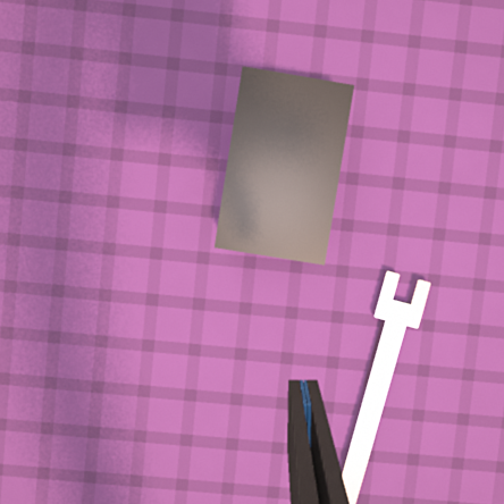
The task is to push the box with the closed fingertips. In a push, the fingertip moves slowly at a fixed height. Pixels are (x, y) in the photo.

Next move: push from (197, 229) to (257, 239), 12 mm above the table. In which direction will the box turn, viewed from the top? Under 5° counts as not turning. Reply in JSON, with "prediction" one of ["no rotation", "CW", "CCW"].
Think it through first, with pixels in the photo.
In the photo, it goes mostly right.
The center of mass is at (282, 170).
The push's line passes below the center of mass.
Pushing right, below the center of mass, turns it counterclockwise.
Answer: {"prediction": "CCW"}
